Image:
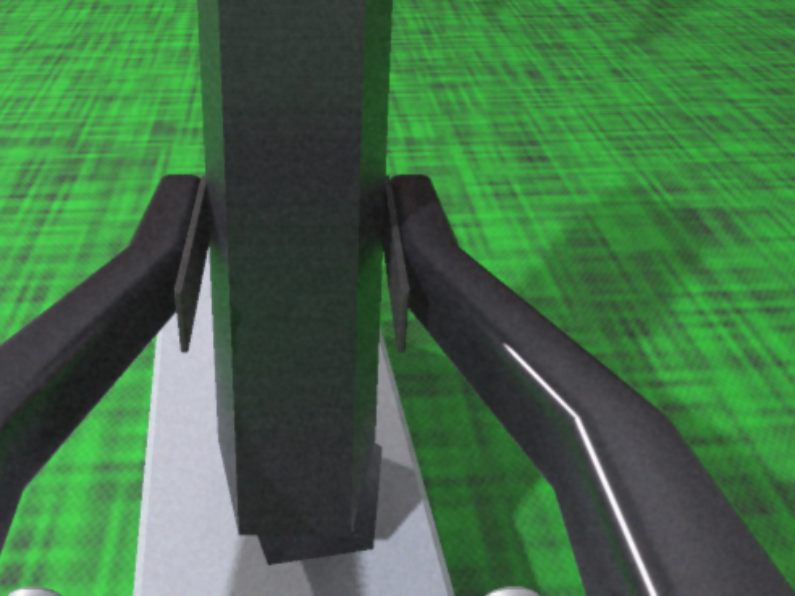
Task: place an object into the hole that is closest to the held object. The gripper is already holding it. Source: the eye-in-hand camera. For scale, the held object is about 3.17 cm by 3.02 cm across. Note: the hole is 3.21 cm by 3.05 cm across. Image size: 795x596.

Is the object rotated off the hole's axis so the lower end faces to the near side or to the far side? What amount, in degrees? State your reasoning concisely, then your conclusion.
Lower end at [296, 468]
50 mm back along its center line: [295, 247]
If it were straight, that would be at [293, 272]
The difference has a component of 25.8 px to the far side
At about 4.34 px/mm, that's 25.8 / 4.34 = 5.9 mm
Its tail end leans asin(5.9 / 50) = 7° that way, so its lower end points to the near side
Answer: Near side, 7°

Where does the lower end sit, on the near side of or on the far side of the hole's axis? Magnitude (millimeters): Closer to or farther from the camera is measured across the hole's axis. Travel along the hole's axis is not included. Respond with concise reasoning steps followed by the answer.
Lower end at [296, 468], hole at [311, 481]
Gap along the axis ≈ 9.1 mm
Pushed straight in, it lands at [296, 498]
Its miss has a component of 15.9 px to the near side
Scale that way ≈ 5.19 px/mm
Offset = 15.9 / 5.19 = 3.1 mm
Answer: Near side, 3.1 mm

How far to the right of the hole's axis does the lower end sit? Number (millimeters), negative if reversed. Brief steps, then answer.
Lower end at [296, 468], hole at [311, 481]
Gap along the axis ≈ 9.1 mm
Pushed straight in, it lands at [296, 498]
Its miss has a component of 14.9 px left
Scale that way ≈ 4.95 px/mm
Offset = 14.9 / 4.95 = 3.0 mm
Answer: -3.0

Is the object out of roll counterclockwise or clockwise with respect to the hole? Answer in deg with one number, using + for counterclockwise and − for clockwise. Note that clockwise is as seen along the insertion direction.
-8

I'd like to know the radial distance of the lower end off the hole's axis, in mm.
4.3 mm

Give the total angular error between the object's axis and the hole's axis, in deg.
7°
